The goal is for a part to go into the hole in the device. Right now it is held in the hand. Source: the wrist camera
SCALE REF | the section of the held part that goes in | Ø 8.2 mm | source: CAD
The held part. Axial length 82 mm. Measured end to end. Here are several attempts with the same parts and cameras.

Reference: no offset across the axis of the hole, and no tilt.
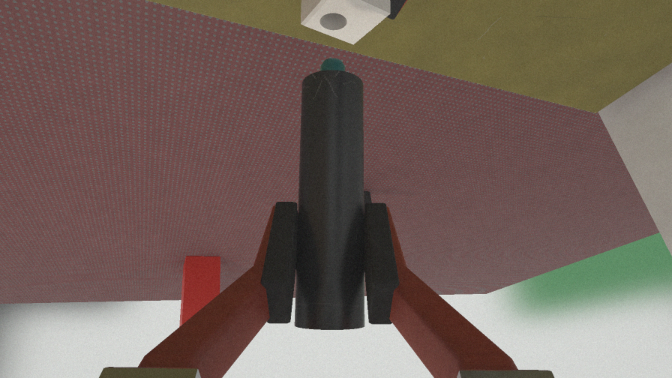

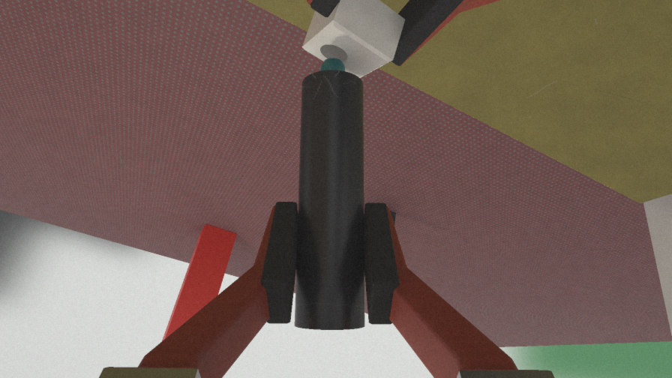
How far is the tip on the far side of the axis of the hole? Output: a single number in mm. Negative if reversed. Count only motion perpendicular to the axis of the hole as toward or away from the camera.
4.1
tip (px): (332, 63)
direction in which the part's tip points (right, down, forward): [0.01, -0.98, 0.22]

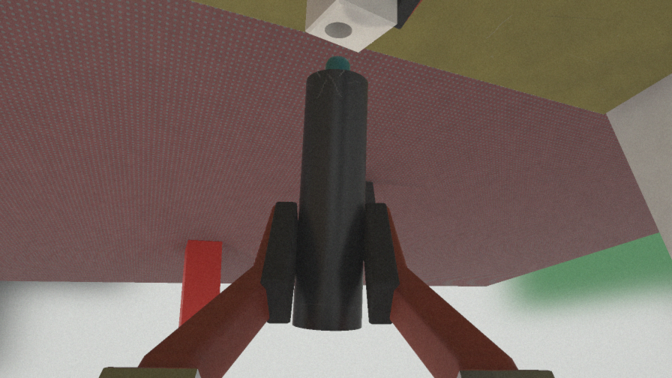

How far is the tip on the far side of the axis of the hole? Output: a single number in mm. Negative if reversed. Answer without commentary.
-0.2

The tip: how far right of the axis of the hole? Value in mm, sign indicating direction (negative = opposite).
0.3

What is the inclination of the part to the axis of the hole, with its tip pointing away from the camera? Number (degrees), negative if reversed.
0
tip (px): (338, 61)
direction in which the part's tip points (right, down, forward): [0.04, -0.98, 0.19]

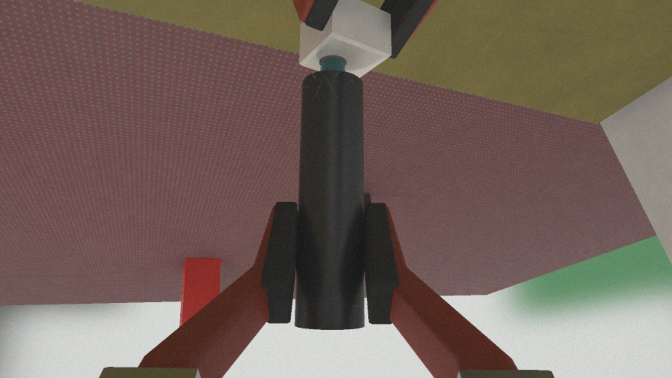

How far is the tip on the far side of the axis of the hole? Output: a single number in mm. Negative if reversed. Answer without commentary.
0.2

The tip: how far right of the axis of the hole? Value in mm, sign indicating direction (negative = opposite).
0.0

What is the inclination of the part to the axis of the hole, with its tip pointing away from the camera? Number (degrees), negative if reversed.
0
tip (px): (332, 63)
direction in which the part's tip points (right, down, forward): [0.01, -0.98, 0.22]

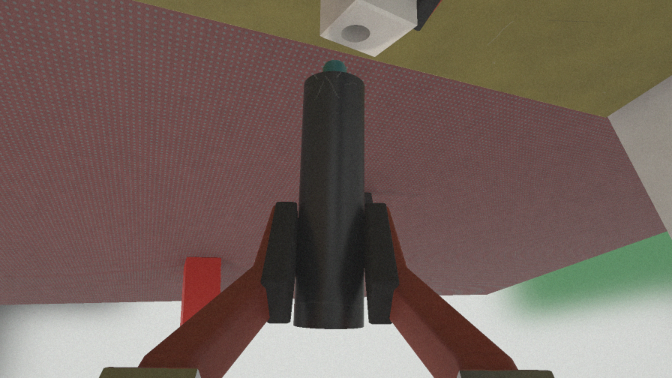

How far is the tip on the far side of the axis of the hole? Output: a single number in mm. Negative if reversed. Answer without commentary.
8.4

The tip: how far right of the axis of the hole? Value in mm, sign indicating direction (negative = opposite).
-6.7

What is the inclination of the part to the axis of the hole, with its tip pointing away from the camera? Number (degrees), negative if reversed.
1
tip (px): (334, 65)
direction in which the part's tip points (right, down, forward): [0.02, -0.97, 0.24]

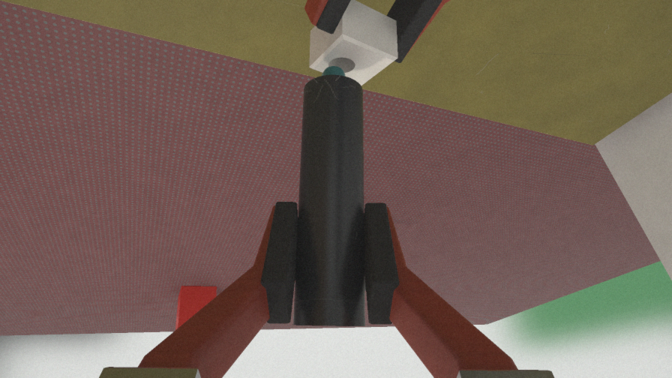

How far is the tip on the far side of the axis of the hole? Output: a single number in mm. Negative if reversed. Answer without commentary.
0.1

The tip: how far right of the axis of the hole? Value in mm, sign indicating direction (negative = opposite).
-2.7

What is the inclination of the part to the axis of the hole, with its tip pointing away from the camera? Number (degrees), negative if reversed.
2
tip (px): (333, 71)
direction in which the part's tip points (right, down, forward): [0.01, -0.95, 0.32]

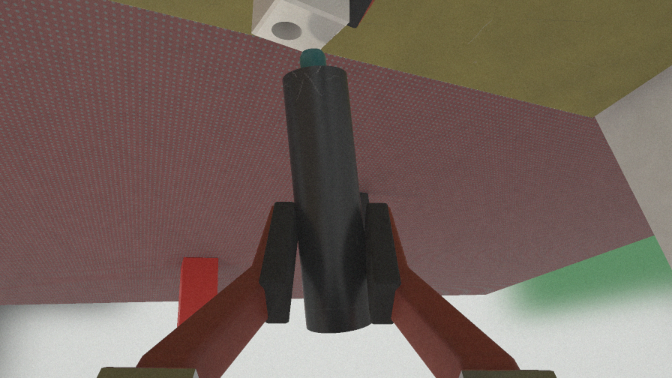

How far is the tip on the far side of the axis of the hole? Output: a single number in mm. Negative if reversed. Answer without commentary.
2.7

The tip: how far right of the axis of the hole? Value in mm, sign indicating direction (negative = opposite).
7.9

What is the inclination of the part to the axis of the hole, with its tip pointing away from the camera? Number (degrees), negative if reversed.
-8
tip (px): (312, 52)
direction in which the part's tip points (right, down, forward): [-0.10, -0.99, 0.06]

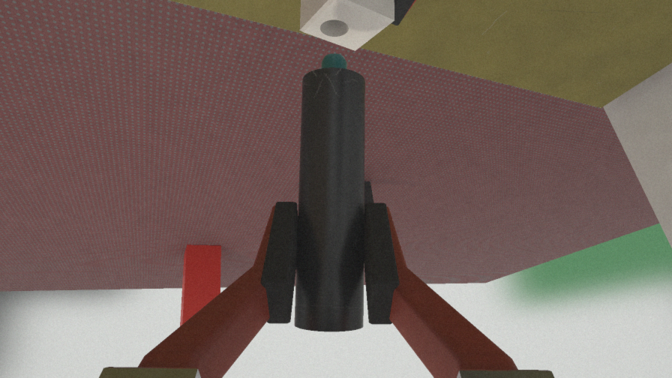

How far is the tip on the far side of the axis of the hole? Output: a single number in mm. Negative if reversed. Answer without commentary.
1.9

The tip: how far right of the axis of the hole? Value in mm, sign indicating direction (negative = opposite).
0.1

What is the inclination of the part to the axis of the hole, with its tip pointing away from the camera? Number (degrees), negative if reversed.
-2
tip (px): (334, 58)
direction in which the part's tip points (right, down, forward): [0.02, -0.99, 0.16]
